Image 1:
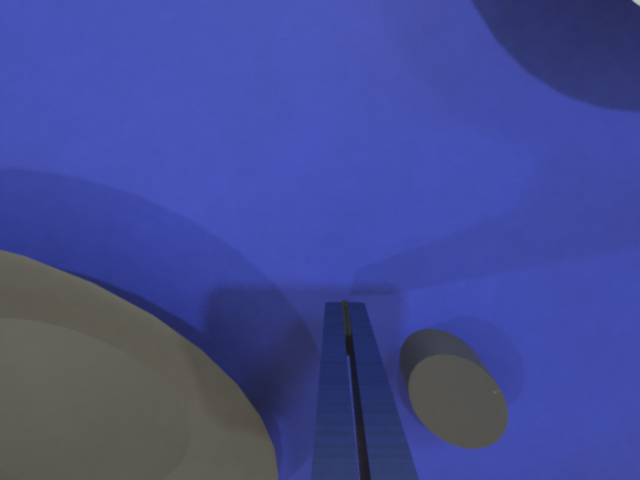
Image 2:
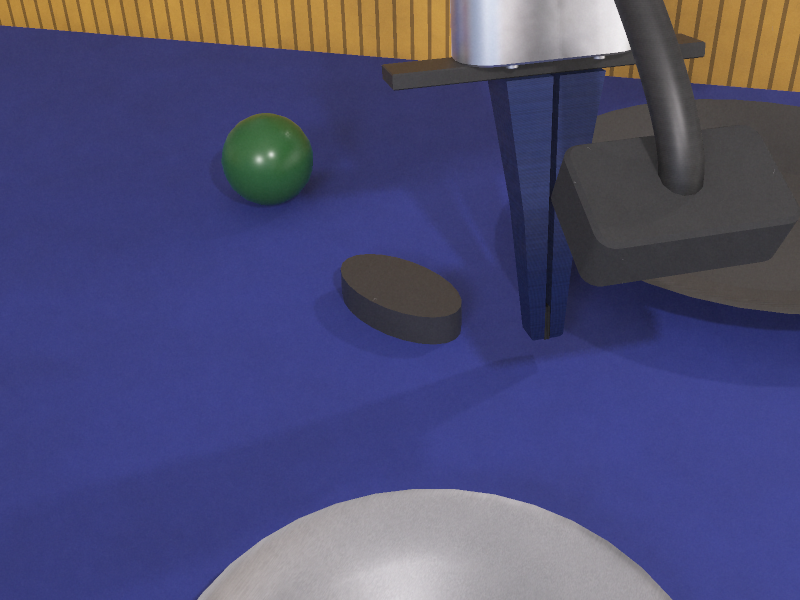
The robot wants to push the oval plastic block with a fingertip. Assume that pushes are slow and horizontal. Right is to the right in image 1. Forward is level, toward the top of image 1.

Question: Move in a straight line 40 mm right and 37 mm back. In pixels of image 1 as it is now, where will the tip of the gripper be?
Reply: [433, 379]

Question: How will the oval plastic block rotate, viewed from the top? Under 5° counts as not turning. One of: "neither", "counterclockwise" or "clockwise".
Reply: neither
